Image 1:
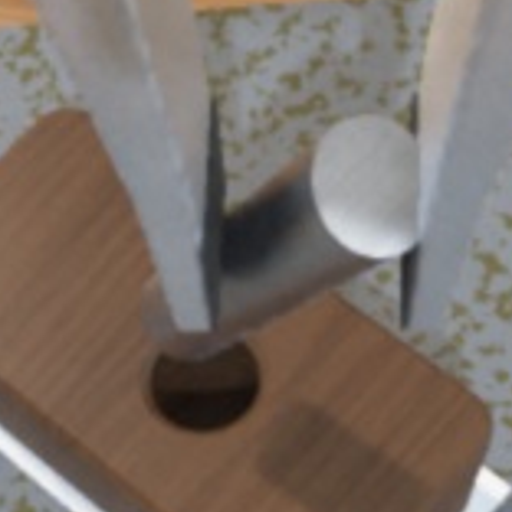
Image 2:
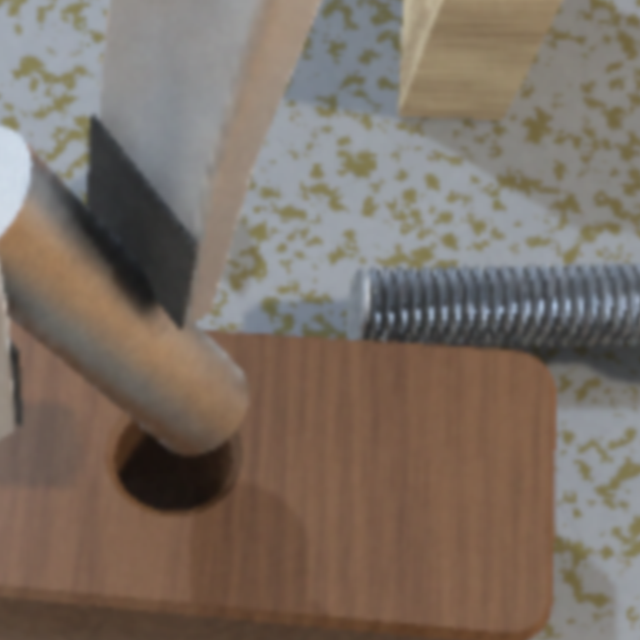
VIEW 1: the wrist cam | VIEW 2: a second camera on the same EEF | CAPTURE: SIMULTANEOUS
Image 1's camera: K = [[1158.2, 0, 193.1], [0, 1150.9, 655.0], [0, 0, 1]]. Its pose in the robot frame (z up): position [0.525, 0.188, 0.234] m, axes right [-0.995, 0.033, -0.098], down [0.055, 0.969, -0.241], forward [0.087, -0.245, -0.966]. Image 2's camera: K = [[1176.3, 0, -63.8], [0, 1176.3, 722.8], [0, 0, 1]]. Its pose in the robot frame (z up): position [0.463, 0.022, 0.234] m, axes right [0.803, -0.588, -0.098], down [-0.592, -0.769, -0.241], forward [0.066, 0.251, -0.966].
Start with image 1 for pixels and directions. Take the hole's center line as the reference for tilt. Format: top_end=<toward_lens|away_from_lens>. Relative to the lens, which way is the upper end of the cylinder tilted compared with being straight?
top_end=toward_lens

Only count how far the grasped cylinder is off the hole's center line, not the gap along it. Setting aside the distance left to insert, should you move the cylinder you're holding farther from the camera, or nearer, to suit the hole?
Nearer

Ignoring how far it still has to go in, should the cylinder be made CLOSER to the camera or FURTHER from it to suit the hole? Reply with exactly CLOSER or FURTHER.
CLOSER

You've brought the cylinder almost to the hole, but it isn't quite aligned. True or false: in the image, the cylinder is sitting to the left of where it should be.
True

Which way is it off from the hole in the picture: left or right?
Left

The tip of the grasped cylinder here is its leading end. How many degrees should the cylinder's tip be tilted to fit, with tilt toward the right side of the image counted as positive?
22°

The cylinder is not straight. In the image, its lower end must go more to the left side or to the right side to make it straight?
right
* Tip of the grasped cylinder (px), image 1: (186, 312)
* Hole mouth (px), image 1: (204, 376)
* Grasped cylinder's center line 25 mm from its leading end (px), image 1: (243, 274)
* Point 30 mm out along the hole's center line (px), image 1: (187, 287)
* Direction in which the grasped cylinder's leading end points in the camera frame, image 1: [-0.35, -0.05, 0.94]
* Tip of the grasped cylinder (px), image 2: (200, 406)
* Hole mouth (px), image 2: (173, 454)
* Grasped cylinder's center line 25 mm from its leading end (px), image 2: (128, 339)
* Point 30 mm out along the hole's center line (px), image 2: (192, 363)
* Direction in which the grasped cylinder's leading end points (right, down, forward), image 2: [0.59, 0.18, 0.79]
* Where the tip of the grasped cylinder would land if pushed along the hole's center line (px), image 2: (187, 459)
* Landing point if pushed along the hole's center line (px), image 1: (197, 365)
